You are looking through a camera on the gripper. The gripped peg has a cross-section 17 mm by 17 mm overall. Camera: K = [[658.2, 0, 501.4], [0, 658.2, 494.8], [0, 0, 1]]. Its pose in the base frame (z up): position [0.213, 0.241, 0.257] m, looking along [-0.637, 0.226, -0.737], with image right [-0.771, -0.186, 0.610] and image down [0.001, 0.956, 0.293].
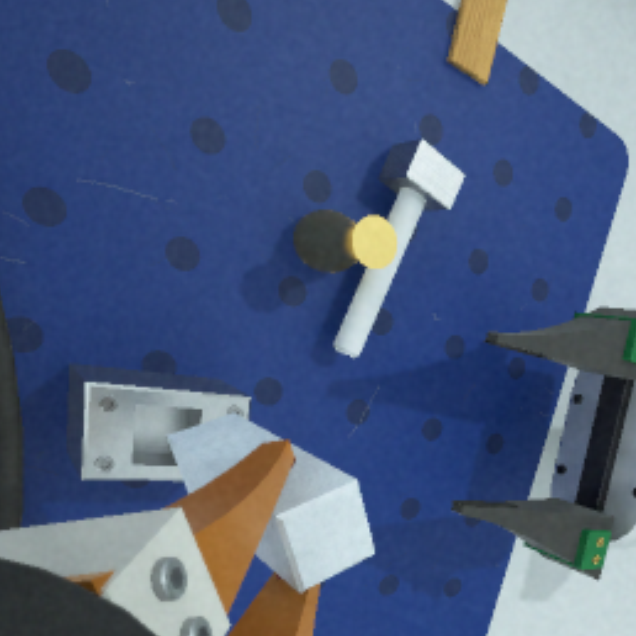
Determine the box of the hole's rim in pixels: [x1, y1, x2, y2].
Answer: [131, 404, 202, 466]
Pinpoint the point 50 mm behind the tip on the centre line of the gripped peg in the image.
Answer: (299, 515)
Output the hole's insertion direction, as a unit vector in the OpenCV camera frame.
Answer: [-0.61, -0.29, 0.74]
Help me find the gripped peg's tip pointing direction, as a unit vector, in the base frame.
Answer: [0.07, 0.00, -1.00]
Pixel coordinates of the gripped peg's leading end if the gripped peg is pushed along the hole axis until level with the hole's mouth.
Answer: (167, 416)
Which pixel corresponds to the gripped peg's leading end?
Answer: (210, 453)
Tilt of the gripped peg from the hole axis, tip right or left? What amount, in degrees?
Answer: Left, 4.0°
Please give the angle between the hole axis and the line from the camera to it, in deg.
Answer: 17.6°
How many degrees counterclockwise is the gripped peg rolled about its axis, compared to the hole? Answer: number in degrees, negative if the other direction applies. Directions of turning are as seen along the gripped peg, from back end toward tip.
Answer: 22.9
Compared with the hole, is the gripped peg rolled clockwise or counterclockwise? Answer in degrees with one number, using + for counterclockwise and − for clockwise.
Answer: 22.9
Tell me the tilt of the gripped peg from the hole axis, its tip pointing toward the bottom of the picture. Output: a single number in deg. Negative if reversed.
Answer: -1.1
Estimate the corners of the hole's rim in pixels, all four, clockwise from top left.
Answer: (135, 404), (202, 409), (197, 466), (131, 464)
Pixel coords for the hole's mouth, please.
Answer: (167, 436)
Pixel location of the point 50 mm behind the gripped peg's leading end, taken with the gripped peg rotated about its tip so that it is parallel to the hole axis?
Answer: (282, 515)
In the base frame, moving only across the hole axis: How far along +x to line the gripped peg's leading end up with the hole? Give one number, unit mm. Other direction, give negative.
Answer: 0
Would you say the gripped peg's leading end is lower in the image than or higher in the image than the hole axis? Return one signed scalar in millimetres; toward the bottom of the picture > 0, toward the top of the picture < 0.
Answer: -6
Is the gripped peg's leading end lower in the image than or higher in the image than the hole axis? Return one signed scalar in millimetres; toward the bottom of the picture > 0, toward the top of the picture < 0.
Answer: -6
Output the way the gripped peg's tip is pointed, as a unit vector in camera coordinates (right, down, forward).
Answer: [-0.66, -0.29, 0.69]
